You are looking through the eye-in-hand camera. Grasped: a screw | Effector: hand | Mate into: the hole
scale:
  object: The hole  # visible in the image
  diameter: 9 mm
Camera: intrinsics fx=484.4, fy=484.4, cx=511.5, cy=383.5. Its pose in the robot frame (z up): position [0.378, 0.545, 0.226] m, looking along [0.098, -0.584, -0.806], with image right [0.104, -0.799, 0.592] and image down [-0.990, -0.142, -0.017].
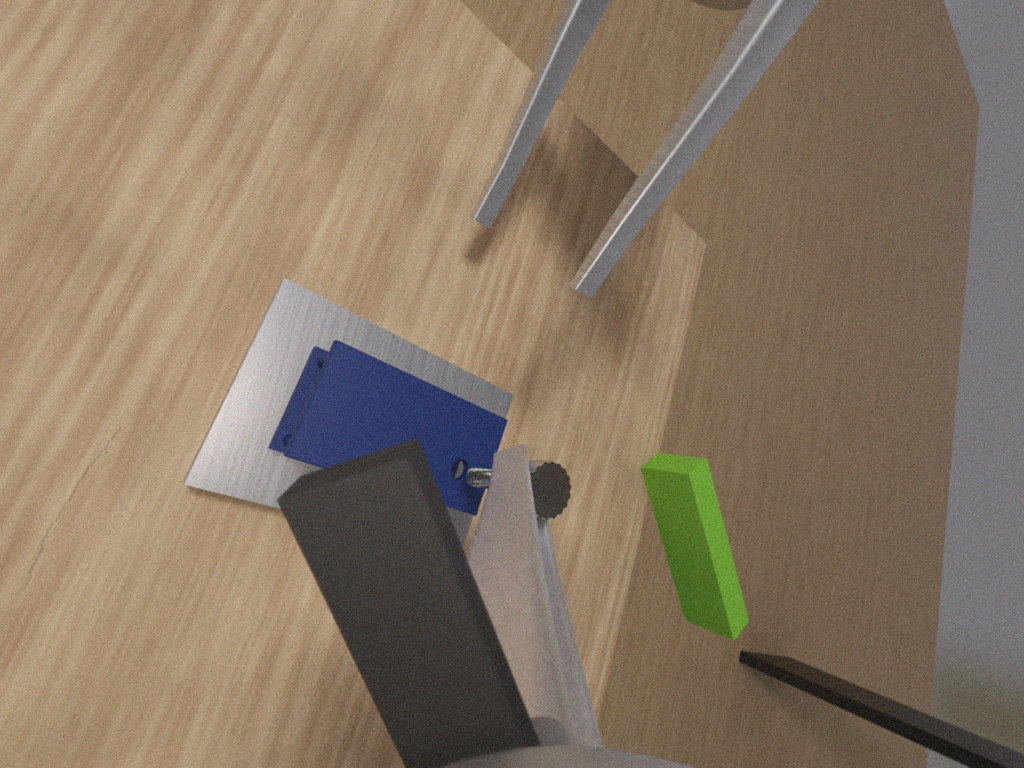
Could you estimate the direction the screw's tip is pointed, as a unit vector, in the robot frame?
[-0.04, -0.03, -1.00]
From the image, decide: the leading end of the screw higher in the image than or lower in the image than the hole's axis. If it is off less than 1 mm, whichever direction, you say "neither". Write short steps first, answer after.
Tip at [473, 476], hole at [459, 469]
Gap along the axis ≈ 10.6 mm
Pushed straight in, it lands at [460, 472]
Its miss has a component of 3.1 px toward the bottom of the picture
Scale that way ≈ 2.36 px/mm
Offset = 3.1 / 2.36 = 1.3 mm
=> Lower
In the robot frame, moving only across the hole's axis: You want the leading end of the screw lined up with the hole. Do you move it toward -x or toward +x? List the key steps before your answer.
Move toward the bottom of the picture ≈ -1.3 mm, along [-0.99, 0.17, 0.00]
Move further from the camera ≈ -0.8 mm, along [-0.17, -0.99, 0.00]
x: -1.3 × -0.99 + -0.8 × -0.17 = 1.4 mm
=> +x
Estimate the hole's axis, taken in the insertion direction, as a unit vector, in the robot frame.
[0.00, 0.00, -1.00]
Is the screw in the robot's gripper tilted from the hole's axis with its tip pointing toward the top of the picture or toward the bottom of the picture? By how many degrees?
Down, 2 degrees
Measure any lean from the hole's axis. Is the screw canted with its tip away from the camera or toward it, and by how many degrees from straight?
Tip away from the camera, 2°
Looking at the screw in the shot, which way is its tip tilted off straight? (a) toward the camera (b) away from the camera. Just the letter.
b
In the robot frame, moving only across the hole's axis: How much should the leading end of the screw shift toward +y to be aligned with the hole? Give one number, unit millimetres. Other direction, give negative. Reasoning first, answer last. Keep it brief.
Move toward the bottom of the picture ≈ -1.3 mm, along [-0.99, 0.17, 0.00]
Move further from the camera ≈ -0.8 mm, along [-0.17, -0.99, 0.00]
y: -1.3 × 0.17 + -0.8 × -0.99 = 0.6 mm
=> 0.6
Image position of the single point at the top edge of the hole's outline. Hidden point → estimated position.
[462, 459]
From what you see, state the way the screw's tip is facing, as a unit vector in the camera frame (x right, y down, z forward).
[-0.57, 0.06, 0.82]
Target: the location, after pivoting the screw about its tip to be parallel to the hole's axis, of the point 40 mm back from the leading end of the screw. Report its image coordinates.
[534, 491]
